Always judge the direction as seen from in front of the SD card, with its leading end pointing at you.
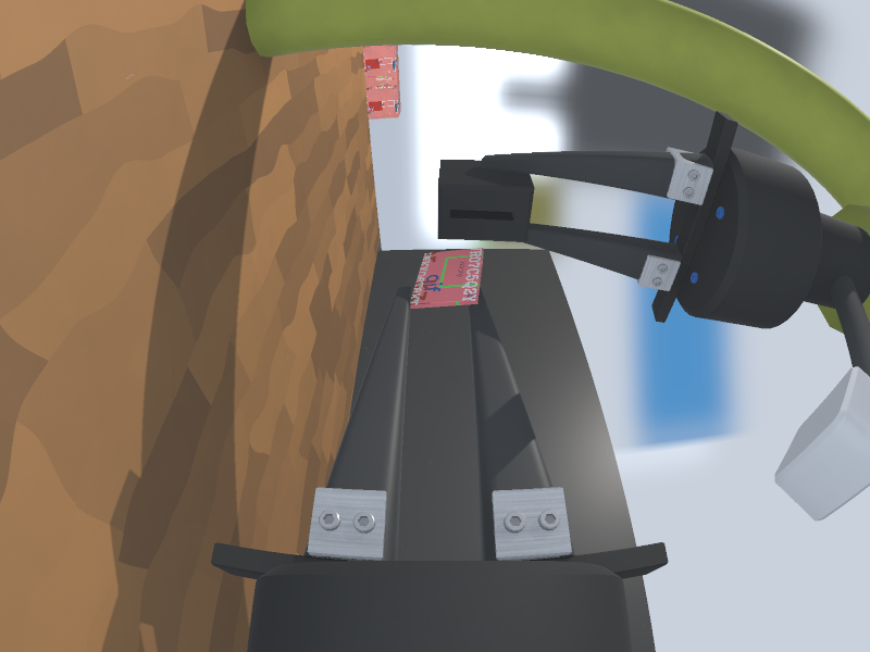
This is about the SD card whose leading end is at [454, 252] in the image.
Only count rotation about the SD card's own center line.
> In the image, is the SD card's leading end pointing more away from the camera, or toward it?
Away
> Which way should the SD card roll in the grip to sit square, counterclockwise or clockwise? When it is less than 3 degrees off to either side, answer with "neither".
Counterclockwise
